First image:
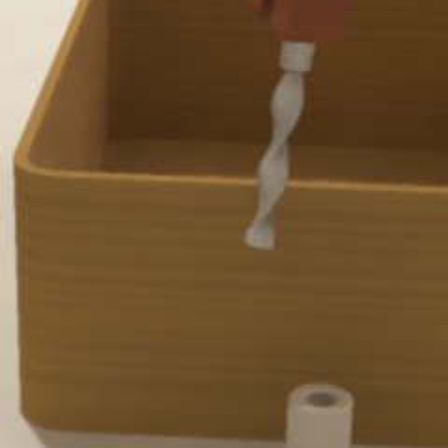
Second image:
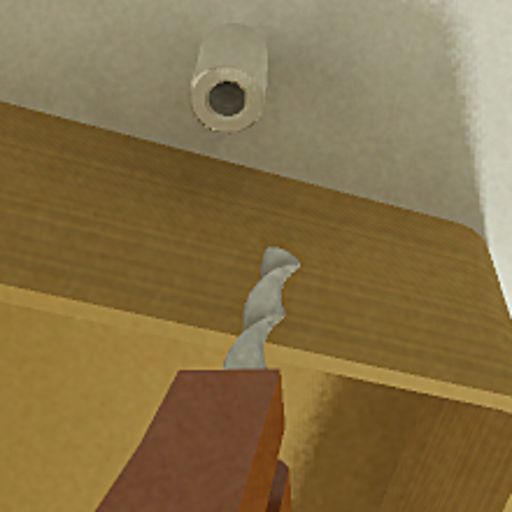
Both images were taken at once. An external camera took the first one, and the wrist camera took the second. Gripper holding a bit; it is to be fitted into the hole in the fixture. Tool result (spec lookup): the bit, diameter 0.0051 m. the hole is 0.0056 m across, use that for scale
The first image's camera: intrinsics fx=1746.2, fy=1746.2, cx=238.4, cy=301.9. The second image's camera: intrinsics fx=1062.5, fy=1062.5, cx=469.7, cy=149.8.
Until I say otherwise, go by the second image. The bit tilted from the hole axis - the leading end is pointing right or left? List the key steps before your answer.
Leading end at [282, 257]
20 mm back along its center line: [256, 337]
If it were straight, that would be at [281, 342]
The difference has a component of 25.1 px left
At about 8.57 px/mm, that's 25.1 / 8.57 = 2.9 mm
Its rear end leans asin(2.9 / 20) = 8° that way, so its leading end points right
Final answer: Right
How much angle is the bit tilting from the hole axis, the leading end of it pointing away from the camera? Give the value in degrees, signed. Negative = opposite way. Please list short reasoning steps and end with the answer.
Leading end at [282, 257]
20 mm back along its center line: [256, 337]
If it were straight, that would be at [281, 342]
The difference has a component of 3.2 px closer to the camera
At about 7.1 px/mm, that's 3.2 / 7.1 = 0.5 mm
Its rear end leans asin(0.5 / 20) = 1° that way, so its leading end points farther from the camera
Final answer: 1
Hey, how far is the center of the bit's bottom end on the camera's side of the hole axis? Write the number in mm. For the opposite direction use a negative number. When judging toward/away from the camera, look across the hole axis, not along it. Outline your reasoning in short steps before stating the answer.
The second image: leading end at [282, 257], hole at [227, 100]
The first image: leading end at [258, 244], hole at [320, 397]
Let g be the gap along the axis, d the offset away from the second image's camera, and s the offset to the right in the second image
s ≈ 9.5 mm
In the second image it looks 19.9 mm out along the axis: 0.37 g + 0.92 d - 0.07 s = 19.9
In the first image it looks 25.6 mm out along the axis: 0.87 g + 0.47 d - 0.12 s = 25.6
Solving: g = 23.8 mm, d = 12.8 mm
Final answer: -12.8
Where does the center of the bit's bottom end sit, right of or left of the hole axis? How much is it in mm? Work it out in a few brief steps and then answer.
Leading end at [282, 257], hole at [227, 100]
Gap along the axis ≈ 23.7 mm
Pushed straight in, it lands at [284, 181]
Its miss has a component of 63.5 px right
Scale that way ≈ 6.69 px/mm
Offset = 63.5 / 6.69 = 9.5 mm
Final answer: 9.5 mm right
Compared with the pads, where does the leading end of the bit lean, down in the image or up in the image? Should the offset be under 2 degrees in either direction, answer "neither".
neither
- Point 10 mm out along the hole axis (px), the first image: [323, 346]
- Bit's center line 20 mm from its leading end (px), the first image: [280, 137]
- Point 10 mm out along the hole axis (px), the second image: [223, 126]
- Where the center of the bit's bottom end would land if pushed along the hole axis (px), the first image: [253, 366]
